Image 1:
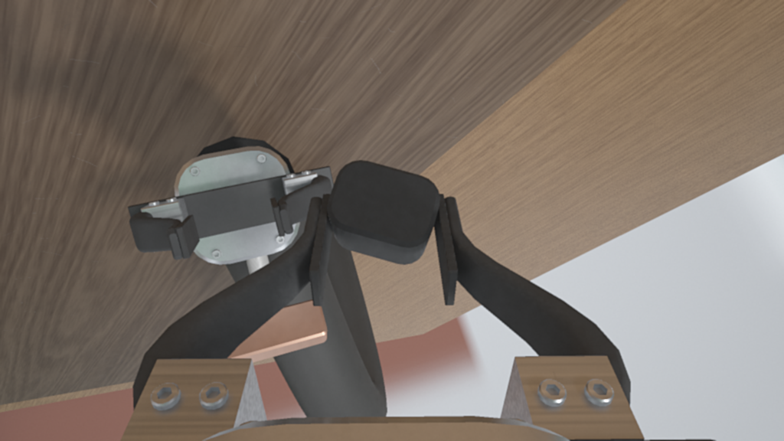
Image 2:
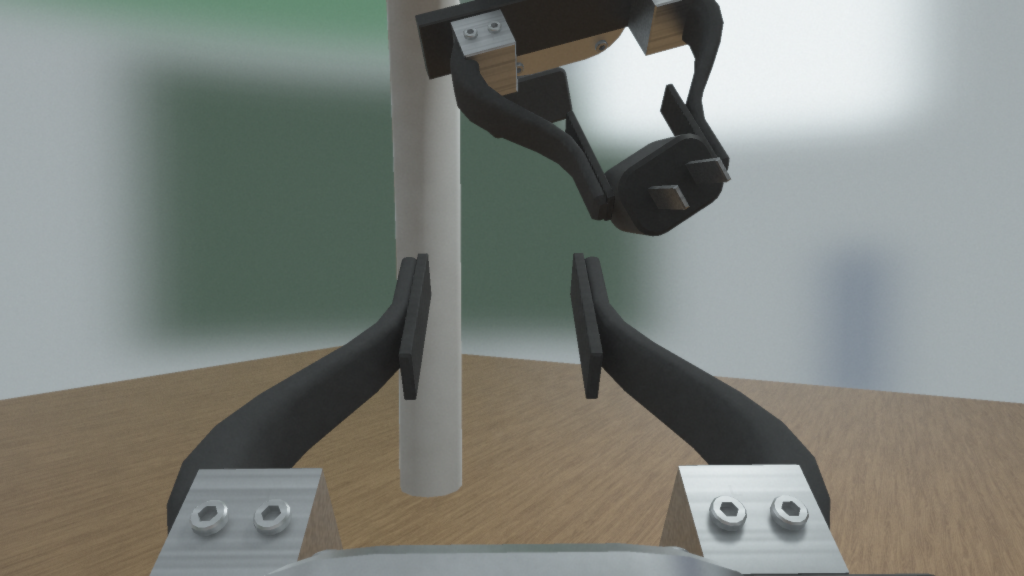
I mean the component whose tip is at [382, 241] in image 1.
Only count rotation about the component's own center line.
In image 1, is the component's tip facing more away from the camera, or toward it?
Away
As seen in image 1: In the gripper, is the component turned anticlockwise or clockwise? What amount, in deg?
Clockwise, 16.3°
